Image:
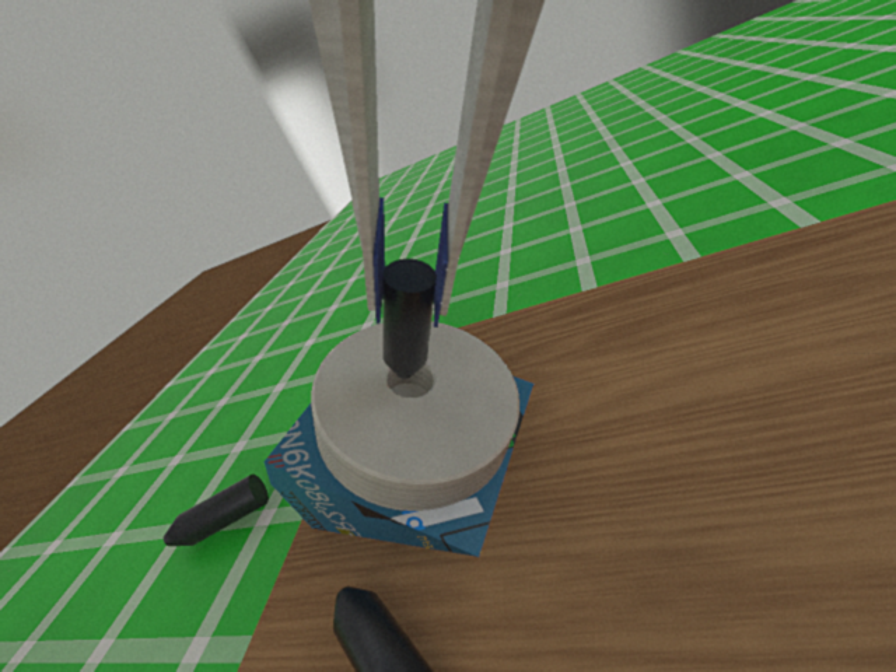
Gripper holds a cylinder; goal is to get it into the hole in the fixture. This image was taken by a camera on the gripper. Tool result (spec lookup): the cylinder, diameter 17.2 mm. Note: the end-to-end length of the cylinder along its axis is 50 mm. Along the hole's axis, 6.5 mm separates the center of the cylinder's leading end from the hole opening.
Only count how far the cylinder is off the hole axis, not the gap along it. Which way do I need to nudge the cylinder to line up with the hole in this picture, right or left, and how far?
Right, 3 mm
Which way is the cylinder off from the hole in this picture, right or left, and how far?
Left, 3 mm
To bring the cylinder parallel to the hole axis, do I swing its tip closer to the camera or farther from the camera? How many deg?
closer, 3 degrees
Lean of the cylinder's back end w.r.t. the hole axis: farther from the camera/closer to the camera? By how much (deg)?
closer, 3 degrees
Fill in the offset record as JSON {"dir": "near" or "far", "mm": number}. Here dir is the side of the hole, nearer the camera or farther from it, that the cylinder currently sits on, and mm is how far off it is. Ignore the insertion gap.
{"dir": "near", "mm": 3}
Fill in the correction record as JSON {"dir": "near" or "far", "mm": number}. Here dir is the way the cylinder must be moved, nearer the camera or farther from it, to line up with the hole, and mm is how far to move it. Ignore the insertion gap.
{"dir": "far", "mm": 3}
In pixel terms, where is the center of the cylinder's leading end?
(404, 372)
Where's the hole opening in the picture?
(410, 377)
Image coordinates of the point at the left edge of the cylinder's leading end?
(395, 371)
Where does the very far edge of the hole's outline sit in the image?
(411, 360)
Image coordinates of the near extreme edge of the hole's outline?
(409, 396)
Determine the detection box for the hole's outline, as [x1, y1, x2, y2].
[386, 360, 433, 396]
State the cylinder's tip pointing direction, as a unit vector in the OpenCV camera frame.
[-0.11, 0.69, 0.72]
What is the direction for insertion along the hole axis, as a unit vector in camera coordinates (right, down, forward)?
[-0.12, 0.72, 0.68]
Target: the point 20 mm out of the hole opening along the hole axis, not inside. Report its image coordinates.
(413, 343)
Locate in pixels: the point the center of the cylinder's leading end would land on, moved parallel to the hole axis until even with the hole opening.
(403, 382)
